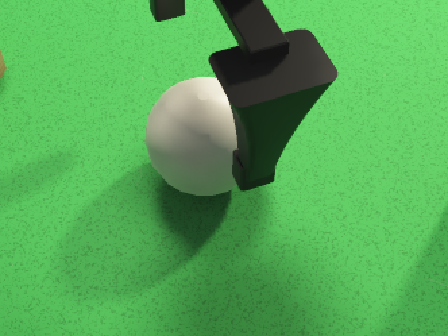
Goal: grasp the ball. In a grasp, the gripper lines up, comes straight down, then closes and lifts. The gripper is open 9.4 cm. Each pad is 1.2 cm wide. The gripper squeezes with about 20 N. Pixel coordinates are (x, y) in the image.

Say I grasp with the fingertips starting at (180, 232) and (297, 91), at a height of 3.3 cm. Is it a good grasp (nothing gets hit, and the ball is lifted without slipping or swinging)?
No
